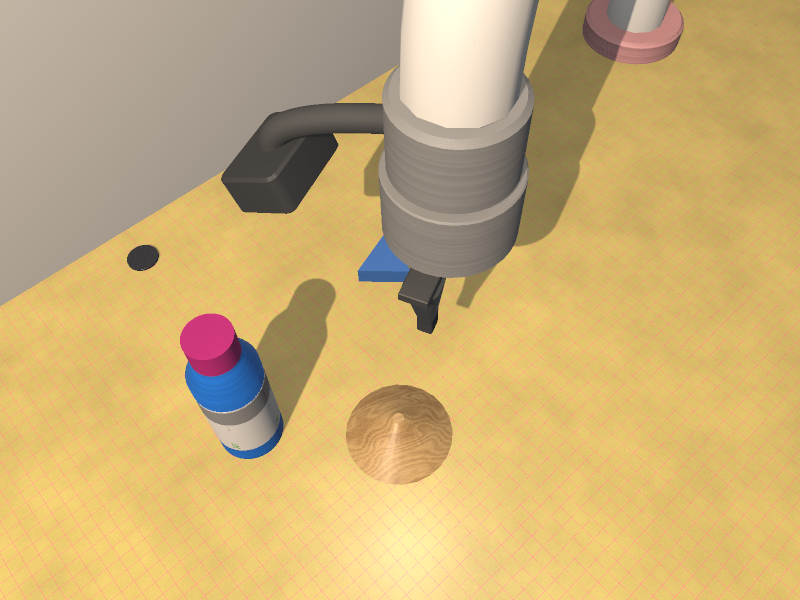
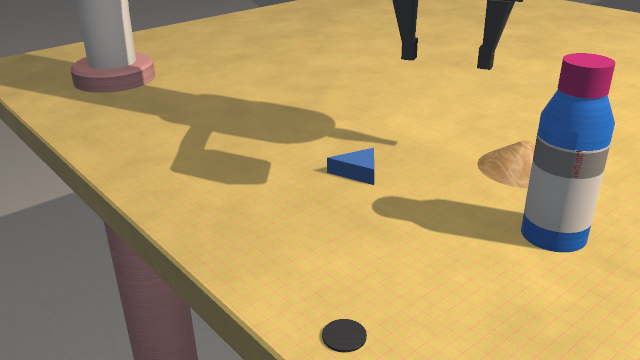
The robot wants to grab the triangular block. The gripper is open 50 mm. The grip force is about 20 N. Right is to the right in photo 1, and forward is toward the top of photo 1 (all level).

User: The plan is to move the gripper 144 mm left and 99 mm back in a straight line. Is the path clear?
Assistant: No.
